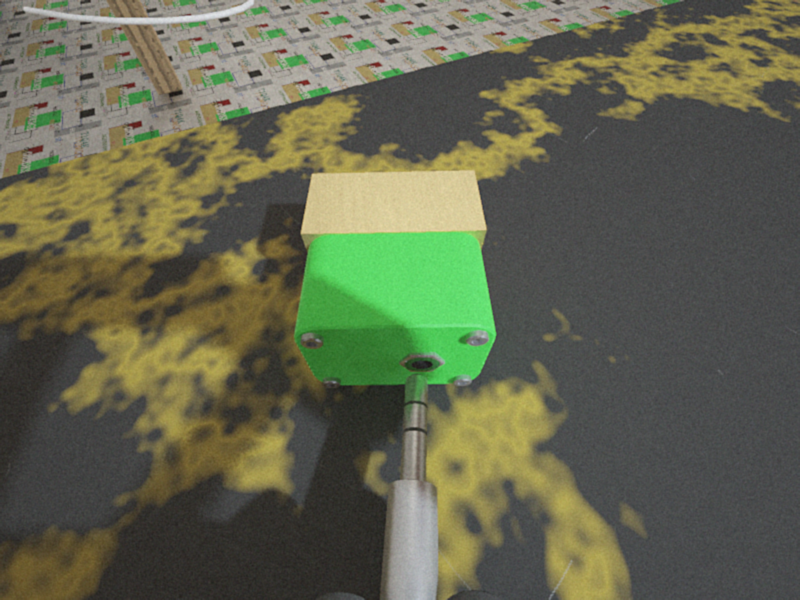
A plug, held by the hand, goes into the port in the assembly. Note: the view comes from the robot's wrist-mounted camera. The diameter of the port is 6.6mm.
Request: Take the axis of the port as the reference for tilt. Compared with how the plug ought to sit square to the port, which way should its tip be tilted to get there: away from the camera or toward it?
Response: Toward it
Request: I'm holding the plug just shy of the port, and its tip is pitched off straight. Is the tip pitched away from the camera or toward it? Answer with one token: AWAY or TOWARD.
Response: AWAY
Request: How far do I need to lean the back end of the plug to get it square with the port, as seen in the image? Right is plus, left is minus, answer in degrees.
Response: 4°
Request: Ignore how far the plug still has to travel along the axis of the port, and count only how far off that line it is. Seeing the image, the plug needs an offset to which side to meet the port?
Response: The right
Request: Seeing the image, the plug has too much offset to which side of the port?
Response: The left
